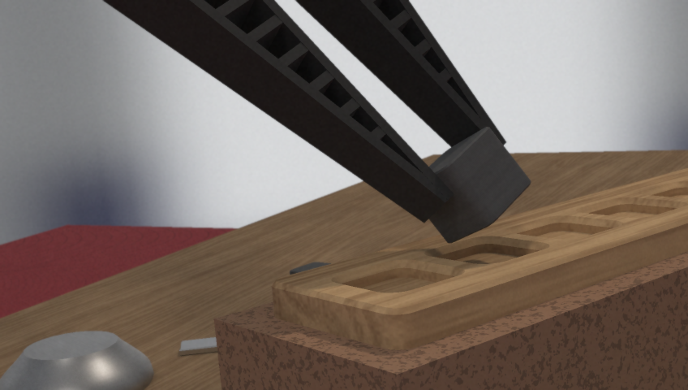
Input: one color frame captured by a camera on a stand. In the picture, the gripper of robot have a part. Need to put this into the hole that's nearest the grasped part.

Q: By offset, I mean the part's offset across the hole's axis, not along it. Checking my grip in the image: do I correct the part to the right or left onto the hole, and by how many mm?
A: Left, 1.7 mm
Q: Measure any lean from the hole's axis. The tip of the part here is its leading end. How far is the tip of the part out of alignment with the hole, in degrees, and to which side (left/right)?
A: 33 degrees, right
